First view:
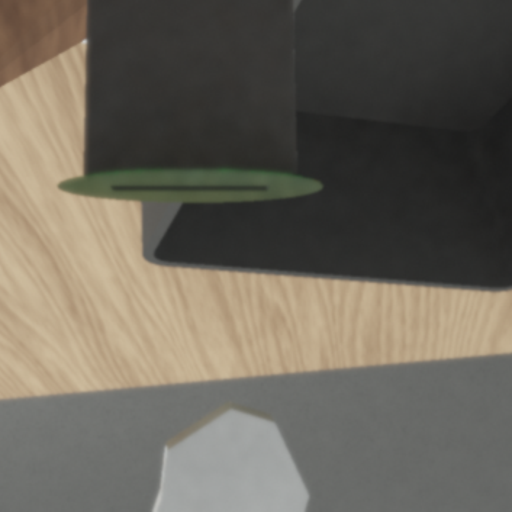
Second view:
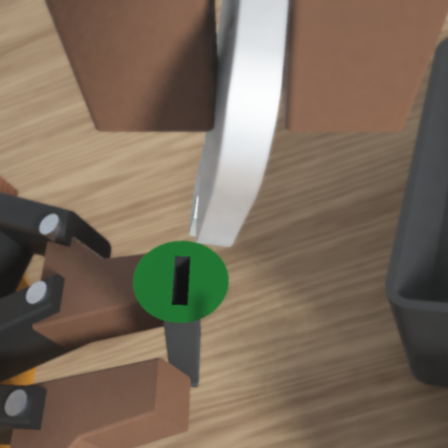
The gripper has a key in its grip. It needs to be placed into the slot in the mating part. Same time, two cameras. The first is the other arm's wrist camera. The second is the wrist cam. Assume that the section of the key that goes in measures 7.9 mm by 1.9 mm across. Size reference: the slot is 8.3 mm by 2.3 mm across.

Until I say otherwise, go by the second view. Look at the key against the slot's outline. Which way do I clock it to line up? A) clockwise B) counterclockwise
B
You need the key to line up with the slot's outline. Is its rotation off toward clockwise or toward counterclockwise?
It's off toward clockwise.
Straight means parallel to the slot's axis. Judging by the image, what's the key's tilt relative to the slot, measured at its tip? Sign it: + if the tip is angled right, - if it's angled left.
-5°
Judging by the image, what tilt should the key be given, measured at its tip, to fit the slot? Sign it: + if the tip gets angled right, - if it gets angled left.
5°
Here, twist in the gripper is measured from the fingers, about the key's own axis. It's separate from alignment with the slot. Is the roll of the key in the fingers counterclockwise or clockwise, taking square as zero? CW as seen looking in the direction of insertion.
Clockwise
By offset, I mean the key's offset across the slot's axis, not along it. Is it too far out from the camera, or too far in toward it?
Too far out from the camera, 3.0 mm.
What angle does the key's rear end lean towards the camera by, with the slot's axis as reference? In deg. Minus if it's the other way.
18
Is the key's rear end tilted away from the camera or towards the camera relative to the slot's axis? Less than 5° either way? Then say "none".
Towards
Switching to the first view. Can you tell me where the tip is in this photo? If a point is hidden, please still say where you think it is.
[251, 411]
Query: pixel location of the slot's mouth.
[190, 187]
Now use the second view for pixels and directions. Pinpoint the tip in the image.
[197, 216]
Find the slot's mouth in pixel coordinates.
[181, 280]
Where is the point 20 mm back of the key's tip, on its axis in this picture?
[214, 158]
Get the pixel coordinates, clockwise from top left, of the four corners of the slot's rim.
[174, 256], [190, 256], [187, 305], [171, 305]
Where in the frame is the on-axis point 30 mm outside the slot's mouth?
[172, 140]
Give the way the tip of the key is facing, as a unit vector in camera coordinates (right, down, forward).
[-0.17, 0.23, 0.96]
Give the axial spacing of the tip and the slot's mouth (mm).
11.6
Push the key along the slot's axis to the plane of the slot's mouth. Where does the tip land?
[198, 262]
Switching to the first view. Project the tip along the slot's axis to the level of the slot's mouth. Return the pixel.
[248, 192]
